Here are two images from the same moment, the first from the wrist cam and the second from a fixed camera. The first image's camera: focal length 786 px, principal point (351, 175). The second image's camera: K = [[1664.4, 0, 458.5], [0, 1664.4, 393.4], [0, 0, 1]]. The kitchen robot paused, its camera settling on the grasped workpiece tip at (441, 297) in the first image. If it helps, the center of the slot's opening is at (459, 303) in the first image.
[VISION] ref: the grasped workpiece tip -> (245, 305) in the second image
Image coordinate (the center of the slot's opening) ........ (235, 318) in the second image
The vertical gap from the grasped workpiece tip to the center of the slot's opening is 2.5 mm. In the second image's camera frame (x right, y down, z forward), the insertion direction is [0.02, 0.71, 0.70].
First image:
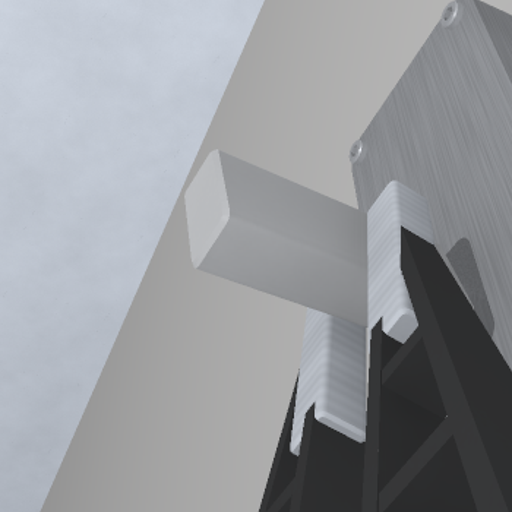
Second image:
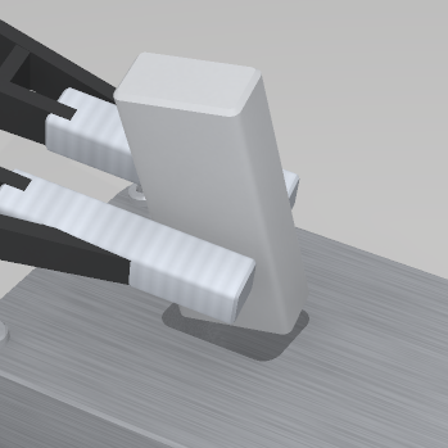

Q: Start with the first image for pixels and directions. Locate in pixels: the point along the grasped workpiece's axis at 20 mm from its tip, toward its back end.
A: (348, 260)
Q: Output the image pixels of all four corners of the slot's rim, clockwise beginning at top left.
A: (466, 231), (498, 333), (451, 380), (426, 277)
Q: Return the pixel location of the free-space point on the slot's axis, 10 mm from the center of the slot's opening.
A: (410, 290)
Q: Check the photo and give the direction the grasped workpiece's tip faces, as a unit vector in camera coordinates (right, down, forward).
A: [0.81, 0.36, 0.47]
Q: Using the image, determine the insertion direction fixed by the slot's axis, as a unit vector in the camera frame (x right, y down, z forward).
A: [0.87, 0.28, 0.40]
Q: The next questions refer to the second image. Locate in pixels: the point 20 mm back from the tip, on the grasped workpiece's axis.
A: (222, 216)
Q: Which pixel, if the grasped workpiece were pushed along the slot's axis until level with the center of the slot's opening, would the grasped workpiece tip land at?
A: (247, 316)
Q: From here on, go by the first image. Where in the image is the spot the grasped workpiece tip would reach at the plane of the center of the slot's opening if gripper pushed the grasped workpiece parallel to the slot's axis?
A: (453, 300)
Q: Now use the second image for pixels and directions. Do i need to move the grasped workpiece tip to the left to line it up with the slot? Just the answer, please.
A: Yes
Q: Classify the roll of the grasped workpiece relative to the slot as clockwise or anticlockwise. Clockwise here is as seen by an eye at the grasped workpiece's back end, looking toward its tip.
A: Anticlockwise
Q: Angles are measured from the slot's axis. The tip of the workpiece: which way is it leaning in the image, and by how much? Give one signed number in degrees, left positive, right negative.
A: -5°
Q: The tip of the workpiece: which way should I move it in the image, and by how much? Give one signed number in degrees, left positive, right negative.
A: 5°
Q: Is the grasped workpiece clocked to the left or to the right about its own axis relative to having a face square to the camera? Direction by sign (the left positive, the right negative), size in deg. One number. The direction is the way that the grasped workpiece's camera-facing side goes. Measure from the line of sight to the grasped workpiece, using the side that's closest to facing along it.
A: 32
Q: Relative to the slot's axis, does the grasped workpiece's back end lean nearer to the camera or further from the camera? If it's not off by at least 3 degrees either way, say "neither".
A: Nearer
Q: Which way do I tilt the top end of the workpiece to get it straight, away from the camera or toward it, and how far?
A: Away from the camera, 5 degrees
